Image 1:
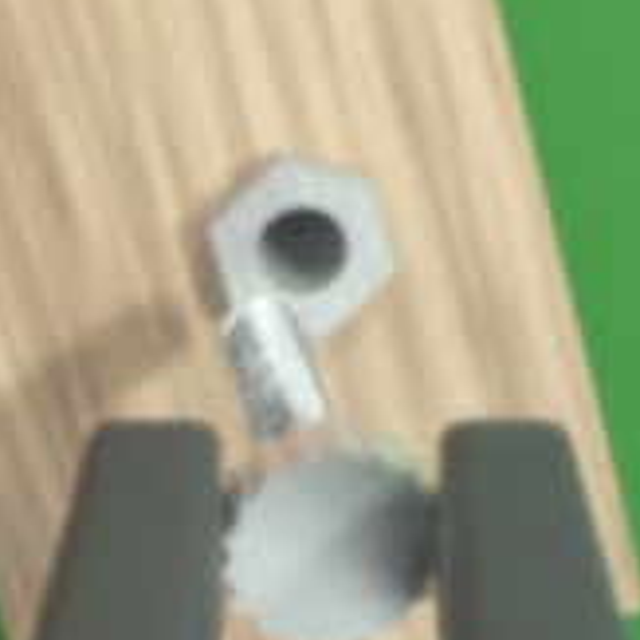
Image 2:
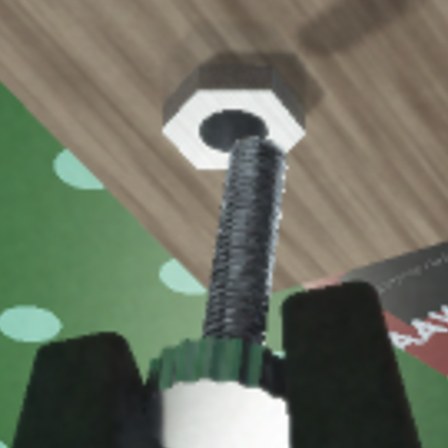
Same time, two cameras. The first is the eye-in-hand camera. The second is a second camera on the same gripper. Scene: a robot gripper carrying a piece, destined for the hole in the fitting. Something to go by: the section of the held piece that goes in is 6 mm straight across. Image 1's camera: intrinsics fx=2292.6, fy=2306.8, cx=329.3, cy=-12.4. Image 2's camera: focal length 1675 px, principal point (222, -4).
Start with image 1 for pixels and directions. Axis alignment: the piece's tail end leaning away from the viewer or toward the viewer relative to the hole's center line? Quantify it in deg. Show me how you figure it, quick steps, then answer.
Tip at (261, 333)
30 mm back along its center line: (333, 545)
If it were straight, that would be at (287, 530)
The difference has a component of 23.9 px away from the viewer
At about 14.15 px/mm, that's 23.9 / 14.15 = 1.7 mm
Its tail end leans asin(1.7 / 30) = 3° that way, so its tip points toward the viewer
=> 3° away

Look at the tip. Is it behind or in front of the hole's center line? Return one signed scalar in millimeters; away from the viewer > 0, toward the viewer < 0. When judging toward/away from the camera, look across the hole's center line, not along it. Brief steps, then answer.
Image 1: tip at (261, 333), hole at (302, 250)
Image 2: tip at (258, 154), hole at (233, 131)
Let g be the gap along the axis, d the offset away from image 1's camera, and s the offset to the right in image 1
s ≈ -4.1 mm
In image 1 it looks 5.5 mm out along the axis: 0.38 g + 0.92 d + 0.03 s = 5.5
In image 2 it looks 2.2 mm out along the axis: 0.77 g - 0.58 d + 0.24 s = 2.2
Solving: g = 6.7 mm, d = 3.4 mm
=> 3.4

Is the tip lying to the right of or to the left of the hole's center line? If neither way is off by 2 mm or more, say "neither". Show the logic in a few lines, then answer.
Tip at (261, 333), hole at (302, 250)
Gap along the axis ≈ 6.7 mm
Pushed straight in, it lands at (257, 297)
Its miss has a component of 52.0 px to the left
Scale that way ≈ 12.74 px/mm
Offset = 52.0 / 12.74 = 4.1 mm
=> Left
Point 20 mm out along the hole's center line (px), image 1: (322, 359)
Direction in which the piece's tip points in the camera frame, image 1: [-0.18, -0.31, 0.93]
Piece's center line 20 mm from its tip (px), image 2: (235, 321)
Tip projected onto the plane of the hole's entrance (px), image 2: (258, 103)

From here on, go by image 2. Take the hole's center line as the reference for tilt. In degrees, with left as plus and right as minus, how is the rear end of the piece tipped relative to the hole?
+6°

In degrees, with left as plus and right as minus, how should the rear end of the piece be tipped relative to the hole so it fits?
-6°
